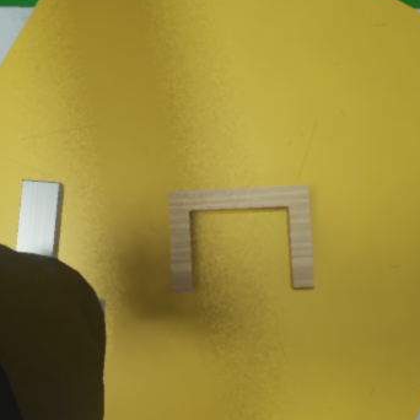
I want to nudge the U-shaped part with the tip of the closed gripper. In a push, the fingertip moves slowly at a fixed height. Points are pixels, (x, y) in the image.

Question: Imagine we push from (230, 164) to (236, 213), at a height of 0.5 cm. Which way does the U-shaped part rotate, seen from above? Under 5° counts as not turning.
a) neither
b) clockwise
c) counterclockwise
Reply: a
